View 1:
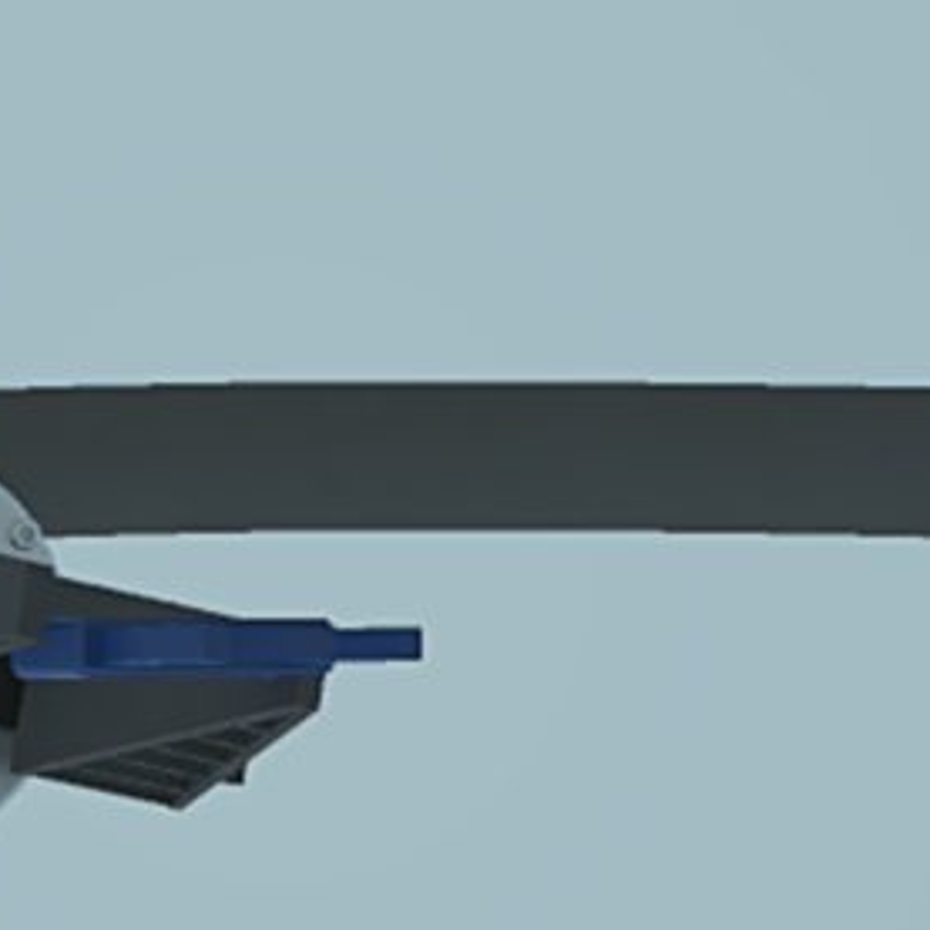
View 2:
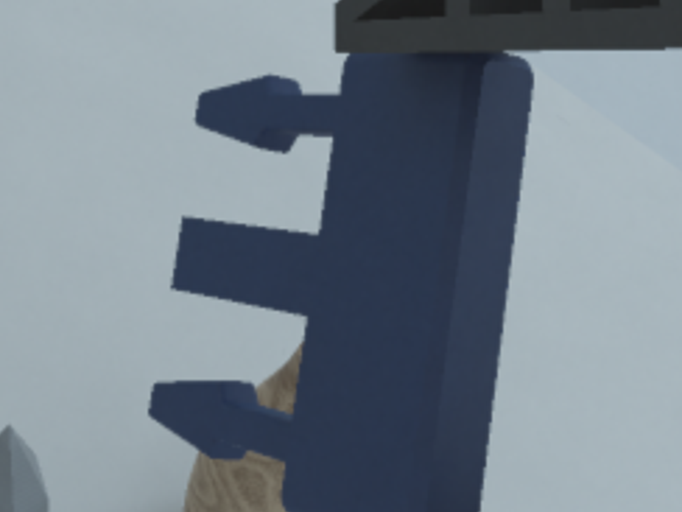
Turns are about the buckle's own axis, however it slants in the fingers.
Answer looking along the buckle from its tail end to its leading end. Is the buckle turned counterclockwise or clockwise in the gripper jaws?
clockwise

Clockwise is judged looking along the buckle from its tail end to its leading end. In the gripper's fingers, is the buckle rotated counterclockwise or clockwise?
clockwise

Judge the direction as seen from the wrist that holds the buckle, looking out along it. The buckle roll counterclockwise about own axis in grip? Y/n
no
